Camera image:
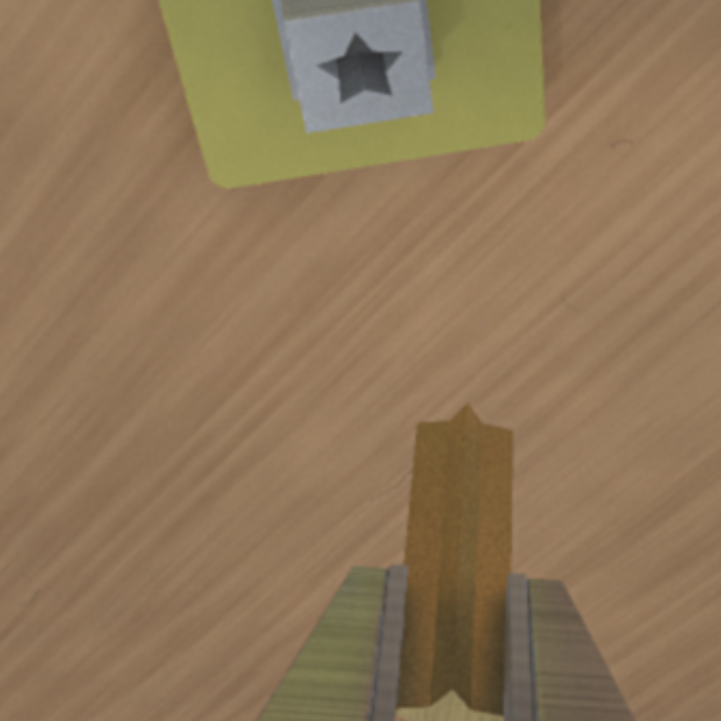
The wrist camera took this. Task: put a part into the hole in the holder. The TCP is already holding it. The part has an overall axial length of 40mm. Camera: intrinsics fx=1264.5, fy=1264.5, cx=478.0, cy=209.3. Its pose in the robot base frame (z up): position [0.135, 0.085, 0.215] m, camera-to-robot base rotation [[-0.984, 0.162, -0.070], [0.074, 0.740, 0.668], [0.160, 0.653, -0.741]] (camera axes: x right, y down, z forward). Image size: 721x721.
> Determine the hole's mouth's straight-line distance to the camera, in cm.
22.7 cm

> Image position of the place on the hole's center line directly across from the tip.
(418, 427)

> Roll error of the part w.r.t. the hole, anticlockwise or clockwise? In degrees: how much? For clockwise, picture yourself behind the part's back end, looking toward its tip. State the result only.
9° clockwise

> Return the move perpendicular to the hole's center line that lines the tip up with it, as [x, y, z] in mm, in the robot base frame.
[5.7, -3.5, 0.0]

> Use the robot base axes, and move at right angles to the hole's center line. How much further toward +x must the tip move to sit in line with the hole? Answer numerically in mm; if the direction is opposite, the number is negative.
5.7

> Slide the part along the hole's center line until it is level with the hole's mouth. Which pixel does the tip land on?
(395, 81)

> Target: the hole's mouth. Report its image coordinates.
(361, 70)

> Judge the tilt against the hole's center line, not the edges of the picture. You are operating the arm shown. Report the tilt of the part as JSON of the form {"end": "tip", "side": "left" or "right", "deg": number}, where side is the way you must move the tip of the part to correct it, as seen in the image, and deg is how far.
{"end": "tip", "side": "left", "deg": 11}

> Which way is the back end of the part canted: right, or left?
It's canted left.

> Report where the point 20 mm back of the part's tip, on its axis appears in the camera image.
(457, 564)

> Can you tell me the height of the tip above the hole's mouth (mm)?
81.3

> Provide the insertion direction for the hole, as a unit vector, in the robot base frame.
[0.00, 0.00, -1.00]

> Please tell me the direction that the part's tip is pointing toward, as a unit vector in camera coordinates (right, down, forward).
[0.03, -0.62, 0.78]

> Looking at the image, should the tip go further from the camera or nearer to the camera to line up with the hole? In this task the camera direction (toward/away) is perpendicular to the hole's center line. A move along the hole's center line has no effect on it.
nearer

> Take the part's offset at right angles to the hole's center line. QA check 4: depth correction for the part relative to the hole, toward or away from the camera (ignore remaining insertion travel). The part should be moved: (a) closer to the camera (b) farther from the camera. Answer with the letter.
a

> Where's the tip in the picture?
(464, 436)

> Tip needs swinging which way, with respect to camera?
Toward the camera.

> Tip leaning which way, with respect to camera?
Away from the camera.
